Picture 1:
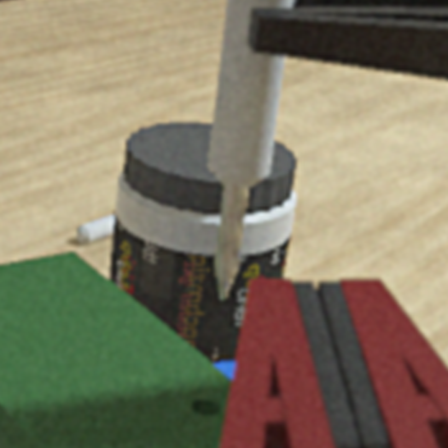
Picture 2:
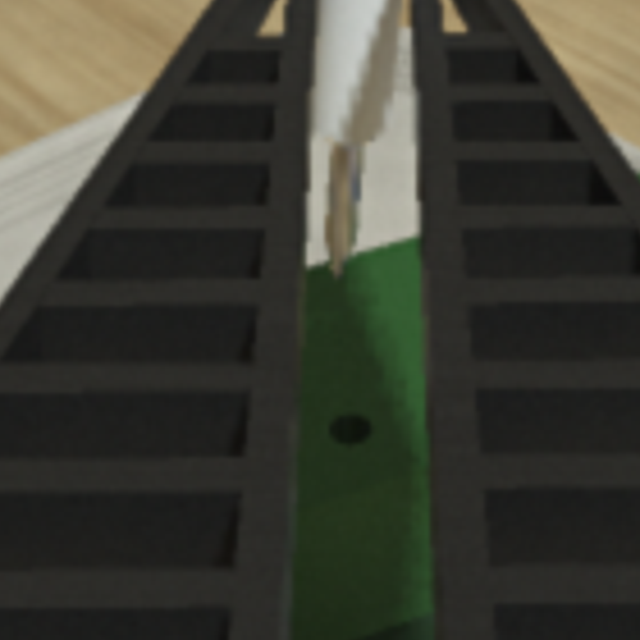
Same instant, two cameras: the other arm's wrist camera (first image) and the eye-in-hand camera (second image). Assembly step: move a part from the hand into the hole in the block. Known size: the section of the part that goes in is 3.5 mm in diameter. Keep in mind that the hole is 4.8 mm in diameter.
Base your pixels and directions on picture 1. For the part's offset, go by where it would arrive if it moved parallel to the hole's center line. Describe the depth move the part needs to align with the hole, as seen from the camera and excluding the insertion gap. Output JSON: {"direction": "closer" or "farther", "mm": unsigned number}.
{"direction": "farther", "mm": 1.4}
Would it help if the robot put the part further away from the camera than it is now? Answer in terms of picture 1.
Yes
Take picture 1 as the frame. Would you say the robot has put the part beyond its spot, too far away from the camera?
No
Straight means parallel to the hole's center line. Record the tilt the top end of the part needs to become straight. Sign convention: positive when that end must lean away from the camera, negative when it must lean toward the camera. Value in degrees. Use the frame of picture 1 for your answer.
-4°
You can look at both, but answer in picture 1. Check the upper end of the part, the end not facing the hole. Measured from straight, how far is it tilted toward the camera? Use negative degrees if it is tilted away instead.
-4°
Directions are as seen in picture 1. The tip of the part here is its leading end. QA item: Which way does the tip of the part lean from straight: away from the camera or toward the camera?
The tip leans 4° toward the camera.
